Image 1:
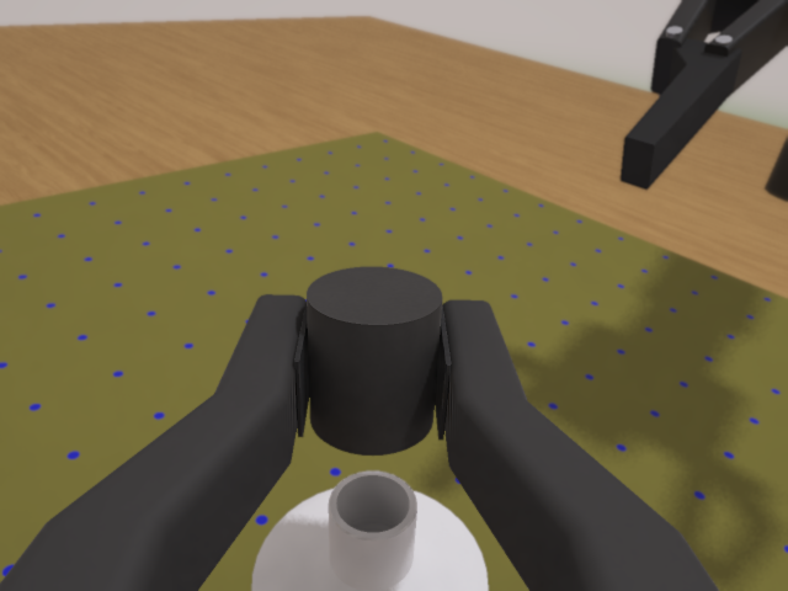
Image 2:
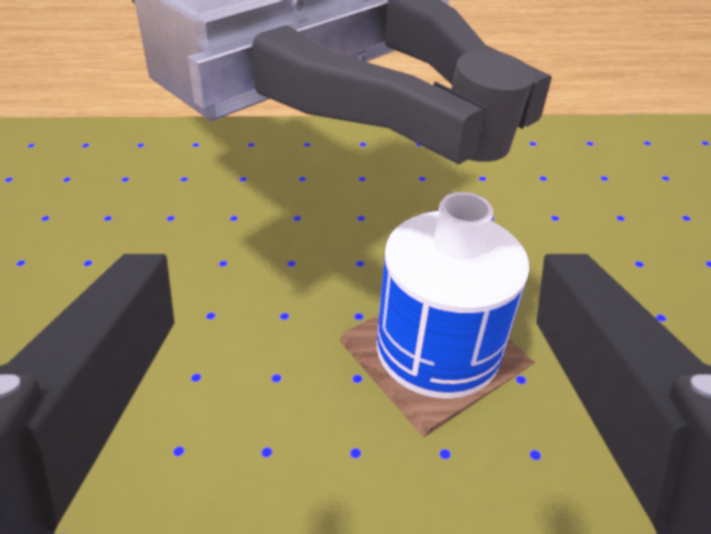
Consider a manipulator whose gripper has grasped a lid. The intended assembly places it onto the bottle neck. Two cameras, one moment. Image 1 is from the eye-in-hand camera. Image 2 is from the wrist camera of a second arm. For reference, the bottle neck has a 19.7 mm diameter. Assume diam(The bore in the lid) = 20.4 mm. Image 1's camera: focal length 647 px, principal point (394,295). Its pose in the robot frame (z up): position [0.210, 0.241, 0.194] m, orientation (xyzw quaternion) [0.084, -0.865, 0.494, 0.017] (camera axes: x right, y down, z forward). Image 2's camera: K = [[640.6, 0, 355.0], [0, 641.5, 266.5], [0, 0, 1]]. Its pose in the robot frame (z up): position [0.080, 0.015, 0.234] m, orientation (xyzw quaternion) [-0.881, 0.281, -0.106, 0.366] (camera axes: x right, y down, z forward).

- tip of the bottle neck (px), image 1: (373,502)
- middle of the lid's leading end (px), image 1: (371,416)
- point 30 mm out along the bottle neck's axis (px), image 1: (376,396)
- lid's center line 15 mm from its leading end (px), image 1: (373,350)
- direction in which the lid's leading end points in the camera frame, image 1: [-0.03, 0.90, 0.43]
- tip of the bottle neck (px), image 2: (466,207)
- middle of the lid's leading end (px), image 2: (475,140)
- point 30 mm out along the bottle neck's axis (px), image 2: (480,136)
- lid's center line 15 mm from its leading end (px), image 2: (486,102)
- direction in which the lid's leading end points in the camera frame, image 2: [-0.10, 0.69, 0.72]
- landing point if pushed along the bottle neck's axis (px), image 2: (463,203)
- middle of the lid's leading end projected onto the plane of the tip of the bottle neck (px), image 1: (369,510)
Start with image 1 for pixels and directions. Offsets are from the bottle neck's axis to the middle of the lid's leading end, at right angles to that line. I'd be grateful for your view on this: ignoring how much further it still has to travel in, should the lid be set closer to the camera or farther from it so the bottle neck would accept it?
farther
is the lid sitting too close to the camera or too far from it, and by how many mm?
too close to the camera, 2.3 mm
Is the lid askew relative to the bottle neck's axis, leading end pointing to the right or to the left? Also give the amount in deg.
0 deg
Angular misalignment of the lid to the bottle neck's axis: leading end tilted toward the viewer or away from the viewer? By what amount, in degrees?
toward, 5 deg
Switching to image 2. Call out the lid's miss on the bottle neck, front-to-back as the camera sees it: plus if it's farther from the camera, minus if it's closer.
+2.0 mm
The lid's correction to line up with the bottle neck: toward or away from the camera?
Toward
